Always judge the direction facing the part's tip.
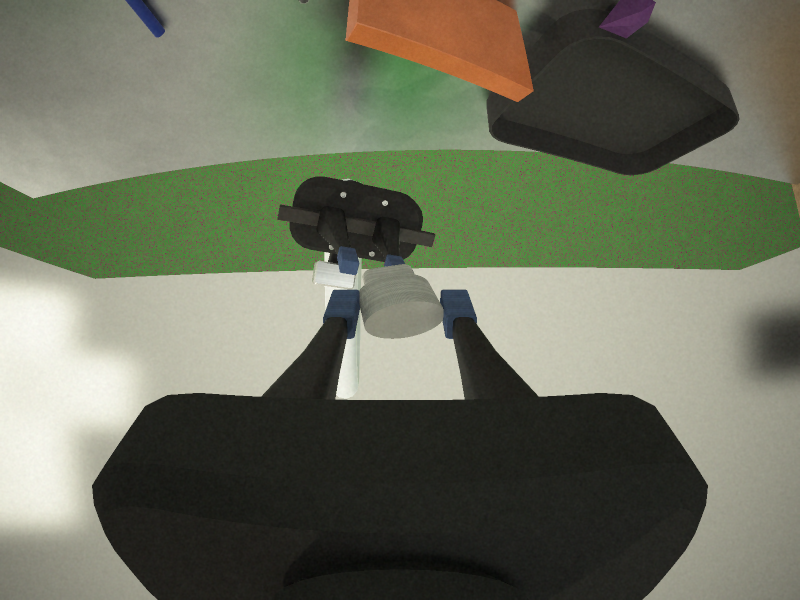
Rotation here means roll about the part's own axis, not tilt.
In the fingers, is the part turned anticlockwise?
No
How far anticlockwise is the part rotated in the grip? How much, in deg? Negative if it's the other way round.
-4
